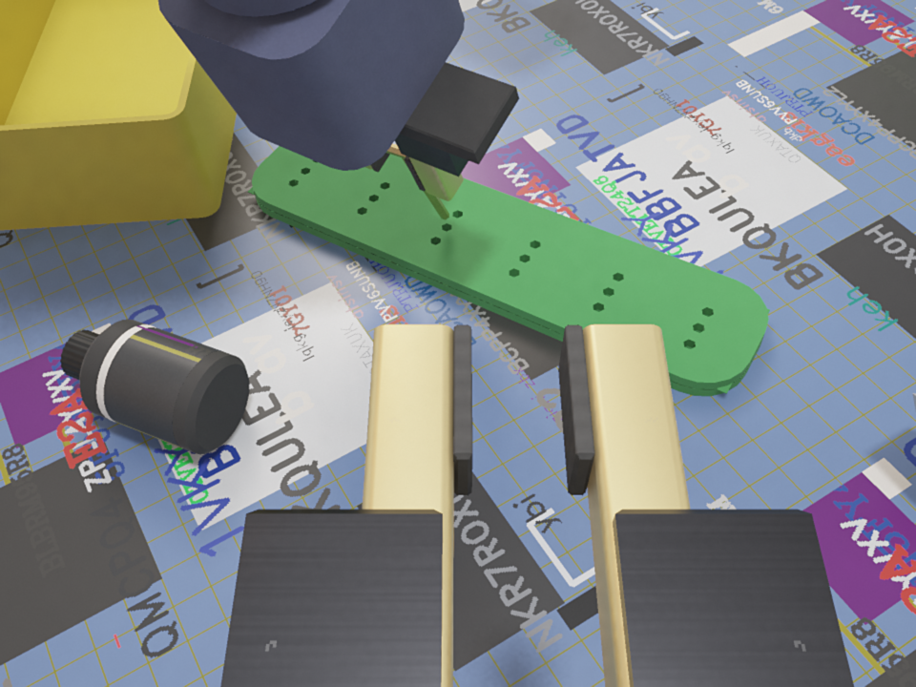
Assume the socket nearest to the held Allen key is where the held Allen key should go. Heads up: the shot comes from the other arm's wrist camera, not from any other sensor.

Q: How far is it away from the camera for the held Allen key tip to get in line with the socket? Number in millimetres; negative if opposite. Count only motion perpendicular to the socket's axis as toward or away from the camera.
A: -0.2

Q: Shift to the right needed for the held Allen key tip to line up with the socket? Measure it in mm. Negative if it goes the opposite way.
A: 0.0

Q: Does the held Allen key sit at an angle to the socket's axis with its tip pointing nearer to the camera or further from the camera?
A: Further

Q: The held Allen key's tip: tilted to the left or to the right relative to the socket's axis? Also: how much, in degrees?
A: Right, 16 deg

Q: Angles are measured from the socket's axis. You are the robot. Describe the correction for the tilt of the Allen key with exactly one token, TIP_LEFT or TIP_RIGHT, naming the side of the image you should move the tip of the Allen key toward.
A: TIP_LEFT

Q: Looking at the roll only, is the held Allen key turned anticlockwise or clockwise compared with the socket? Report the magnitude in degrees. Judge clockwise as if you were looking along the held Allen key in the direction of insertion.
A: Unclear from this view: probably between 25 deg clockwise and 11 deg anticlockwise. I'd look again from closer, or from another side.

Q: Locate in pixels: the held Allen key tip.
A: [445, 216]

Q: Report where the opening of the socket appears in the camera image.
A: [446, 227]

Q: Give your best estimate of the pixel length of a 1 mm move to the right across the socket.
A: 3.0

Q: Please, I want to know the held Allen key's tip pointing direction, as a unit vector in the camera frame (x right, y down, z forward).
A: [0.31, 0.38, 0.87]

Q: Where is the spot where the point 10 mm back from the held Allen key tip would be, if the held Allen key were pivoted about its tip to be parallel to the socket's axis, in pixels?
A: [443, 194]

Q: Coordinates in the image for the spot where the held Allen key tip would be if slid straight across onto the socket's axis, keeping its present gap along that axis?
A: [445, 216]

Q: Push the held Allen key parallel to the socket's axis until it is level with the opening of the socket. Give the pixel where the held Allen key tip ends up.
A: [446, 227]
